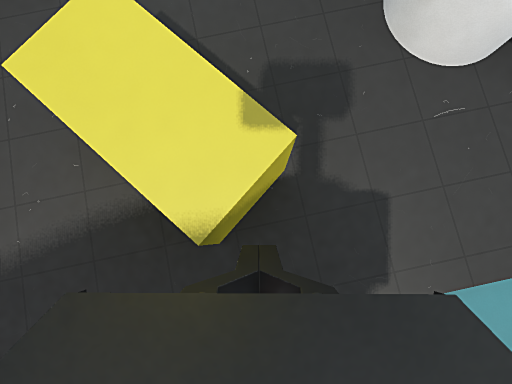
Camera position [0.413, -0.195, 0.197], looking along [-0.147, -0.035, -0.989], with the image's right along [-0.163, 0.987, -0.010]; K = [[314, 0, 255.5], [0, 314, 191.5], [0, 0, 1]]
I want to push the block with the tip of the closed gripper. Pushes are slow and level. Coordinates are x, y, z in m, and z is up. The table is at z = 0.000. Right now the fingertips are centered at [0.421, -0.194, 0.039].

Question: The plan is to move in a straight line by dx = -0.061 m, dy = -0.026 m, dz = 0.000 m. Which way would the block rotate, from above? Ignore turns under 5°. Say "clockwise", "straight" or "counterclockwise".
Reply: counterclockwise

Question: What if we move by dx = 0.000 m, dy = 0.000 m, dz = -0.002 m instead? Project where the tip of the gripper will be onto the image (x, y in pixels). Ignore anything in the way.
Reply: [259, 256]

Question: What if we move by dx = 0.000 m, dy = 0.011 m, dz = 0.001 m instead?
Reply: [280, 260]

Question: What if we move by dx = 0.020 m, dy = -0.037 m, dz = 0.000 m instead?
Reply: [177, 285]

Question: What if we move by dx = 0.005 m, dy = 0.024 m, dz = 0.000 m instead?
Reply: [306, 274]

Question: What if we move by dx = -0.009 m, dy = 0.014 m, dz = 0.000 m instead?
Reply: [290, 243]
